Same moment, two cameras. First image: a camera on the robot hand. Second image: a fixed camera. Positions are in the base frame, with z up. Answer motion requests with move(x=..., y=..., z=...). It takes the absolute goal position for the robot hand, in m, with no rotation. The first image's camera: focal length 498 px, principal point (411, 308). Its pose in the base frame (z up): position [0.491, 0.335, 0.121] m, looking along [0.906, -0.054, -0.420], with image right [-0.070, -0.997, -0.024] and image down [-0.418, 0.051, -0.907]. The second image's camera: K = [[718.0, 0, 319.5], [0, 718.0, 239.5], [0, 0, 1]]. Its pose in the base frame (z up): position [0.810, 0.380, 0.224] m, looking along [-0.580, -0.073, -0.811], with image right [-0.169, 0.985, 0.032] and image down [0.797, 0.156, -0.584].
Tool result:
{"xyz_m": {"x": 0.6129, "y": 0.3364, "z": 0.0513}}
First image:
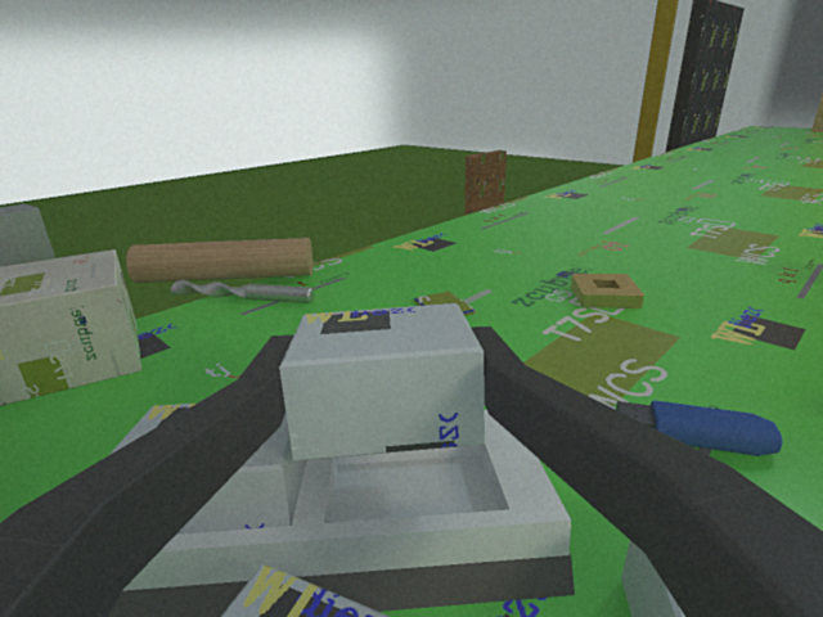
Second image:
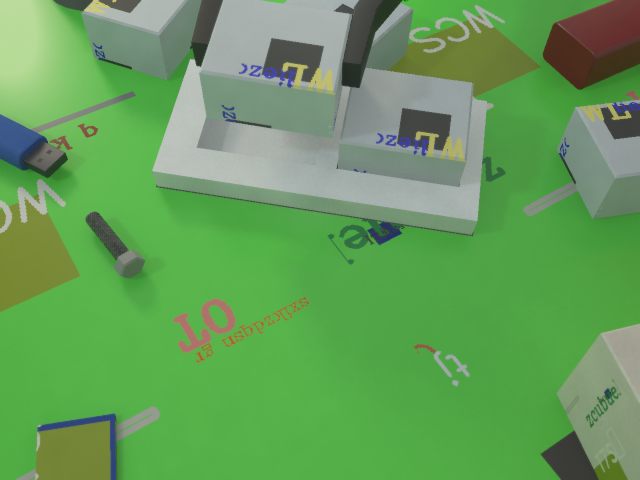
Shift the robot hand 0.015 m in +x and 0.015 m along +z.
move(x=0.6279, y=0.3364, z=0.0663)
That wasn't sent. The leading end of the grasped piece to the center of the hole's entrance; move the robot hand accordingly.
move(x=0.6104, y=0.3301, z=0.0329)
